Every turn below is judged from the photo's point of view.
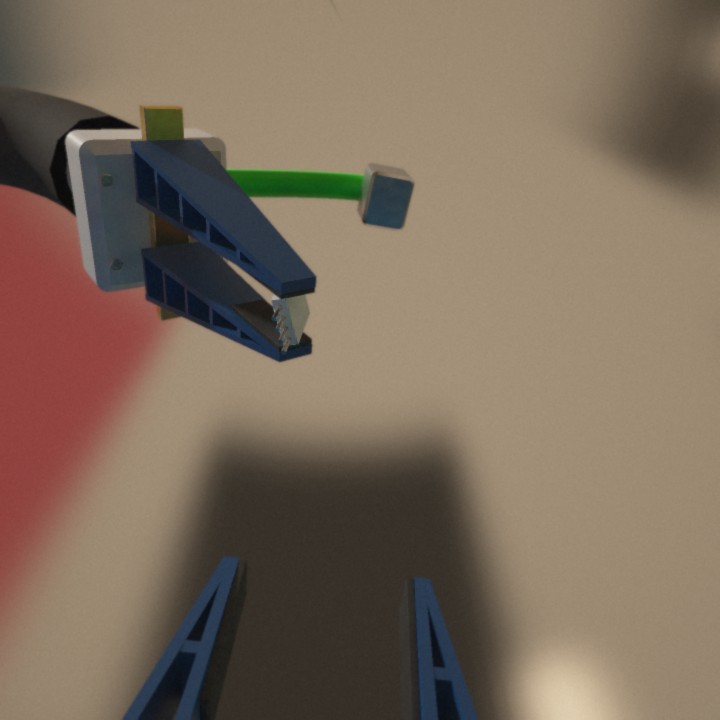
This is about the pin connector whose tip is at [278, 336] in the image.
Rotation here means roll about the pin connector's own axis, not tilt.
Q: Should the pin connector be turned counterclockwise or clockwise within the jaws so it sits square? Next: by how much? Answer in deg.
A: clockwise, 16°
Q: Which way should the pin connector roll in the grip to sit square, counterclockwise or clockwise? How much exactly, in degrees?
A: clockwise, 16°
